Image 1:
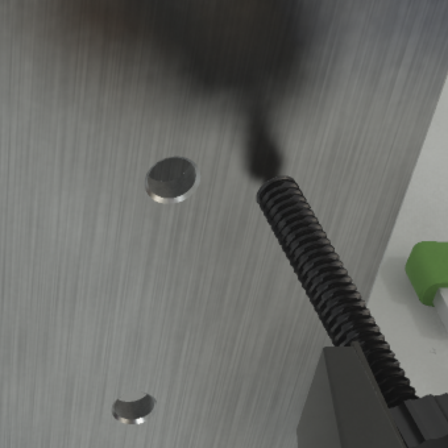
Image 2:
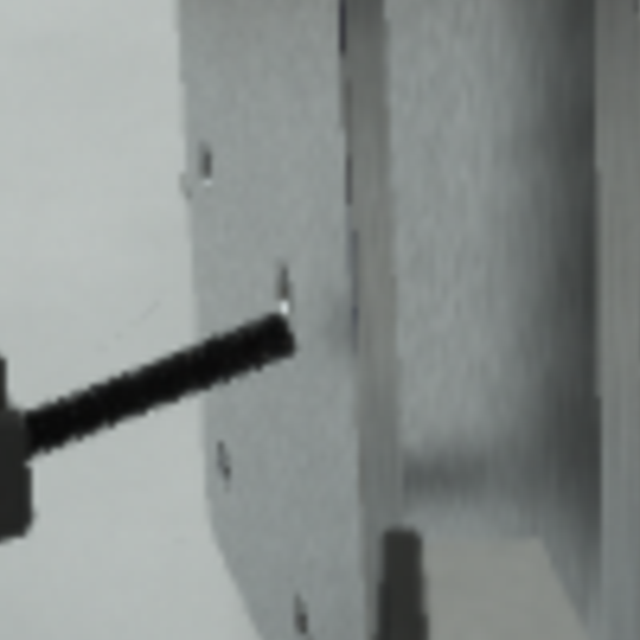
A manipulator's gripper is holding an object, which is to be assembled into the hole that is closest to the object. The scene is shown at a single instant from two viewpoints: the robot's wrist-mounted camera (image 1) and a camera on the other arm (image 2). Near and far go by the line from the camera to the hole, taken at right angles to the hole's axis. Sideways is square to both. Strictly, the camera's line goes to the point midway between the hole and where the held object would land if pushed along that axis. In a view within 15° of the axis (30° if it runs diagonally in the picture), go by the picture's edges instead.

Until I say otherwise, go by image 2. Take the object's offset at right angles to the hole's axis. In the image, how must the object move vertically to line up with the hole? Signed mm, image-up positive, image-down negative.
+4.4 mm
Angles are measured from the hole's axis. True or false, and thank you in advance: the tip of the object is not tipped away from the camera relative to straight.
False
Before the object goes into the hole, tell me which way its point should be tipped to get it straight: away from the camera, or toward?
Toward
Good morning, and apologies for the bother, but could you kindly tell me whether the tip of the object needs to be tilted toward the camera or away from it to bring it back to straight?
Toward
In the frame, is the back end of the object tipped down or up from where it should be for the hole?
down
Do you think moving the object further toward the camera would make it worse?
Yes
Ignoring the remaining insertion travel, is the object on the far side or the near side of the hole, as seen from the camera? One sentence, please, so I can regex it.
It is on the near side.
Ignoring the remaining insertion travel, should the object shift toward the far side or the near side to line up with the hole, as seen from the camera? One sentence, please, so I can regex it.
It should shift toward the far side.
